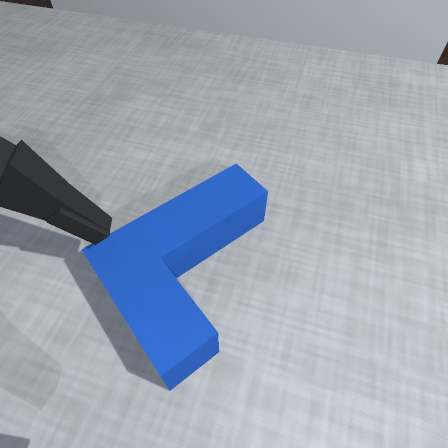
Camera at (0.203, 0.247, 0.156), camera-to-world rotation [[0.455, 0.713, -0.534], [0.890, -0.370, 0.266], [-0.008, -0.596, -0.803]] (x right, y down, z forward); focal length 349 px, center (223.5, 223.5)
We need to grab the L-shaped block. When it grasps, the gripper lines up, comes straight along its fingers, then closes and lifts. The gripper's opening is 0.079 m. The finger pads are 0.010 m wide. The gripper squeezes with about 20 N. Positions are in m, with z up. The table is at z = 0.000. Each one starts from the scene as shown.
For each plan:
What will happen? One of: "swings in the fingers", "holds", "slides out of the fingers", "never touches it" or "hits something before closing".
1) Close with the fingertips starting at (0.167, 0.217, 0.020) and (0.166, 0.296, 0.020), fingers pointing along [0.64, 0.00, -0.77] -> holds
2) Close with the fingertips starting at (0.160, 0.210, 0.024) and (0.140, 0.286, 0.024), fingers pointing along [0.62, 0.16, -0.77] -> holds
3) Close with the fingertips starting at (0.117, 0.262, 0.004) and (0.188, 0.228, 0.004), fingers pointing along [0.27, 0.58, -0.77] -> hits something before closing
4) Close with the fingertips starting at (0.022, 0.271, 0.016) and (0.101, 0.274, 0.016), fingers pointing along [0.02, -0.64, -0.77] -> hits something before closing
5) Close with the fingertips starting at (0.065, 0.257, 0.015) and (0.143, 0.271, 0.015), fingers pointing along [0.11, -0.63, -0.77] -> holds
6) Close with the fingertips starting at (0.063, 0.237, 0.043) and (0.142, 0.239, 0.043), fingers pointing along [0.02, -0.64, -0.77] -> never touches it
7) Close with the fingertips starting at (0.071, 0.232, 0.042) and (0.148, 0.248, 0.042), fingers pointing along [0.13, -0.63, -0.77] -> never touches it
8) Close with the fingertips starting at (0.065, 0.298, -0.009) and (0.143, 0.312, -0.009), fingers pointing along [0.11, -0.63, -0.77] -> hits something before closing
